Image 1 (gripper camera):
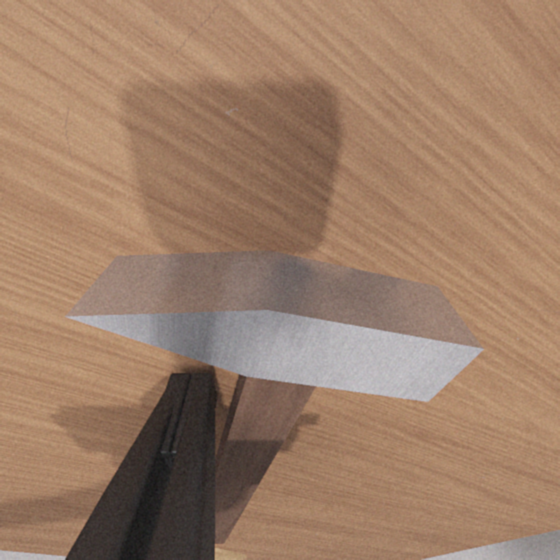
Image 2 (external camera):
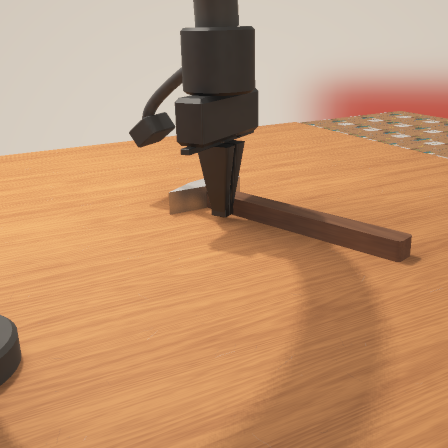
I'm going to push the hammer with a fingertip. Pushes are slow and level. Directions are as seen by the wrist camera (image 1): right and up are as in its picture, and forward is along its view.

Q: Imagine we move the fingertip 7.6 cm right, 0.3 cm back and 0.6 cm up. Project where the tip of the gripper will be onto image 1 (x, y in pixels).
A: (376, 375)

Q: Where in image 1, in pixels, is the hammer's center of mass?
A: (294, 356)

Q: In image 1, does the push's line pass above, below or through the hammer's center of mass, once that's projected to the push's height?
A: Below it

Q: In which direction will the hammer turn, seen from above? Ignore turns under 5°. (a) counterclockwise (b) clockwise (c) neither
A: a

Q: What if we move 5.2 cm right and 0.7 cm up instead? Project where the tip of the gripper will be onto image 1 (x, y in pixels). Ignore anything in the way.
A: (317, 369)
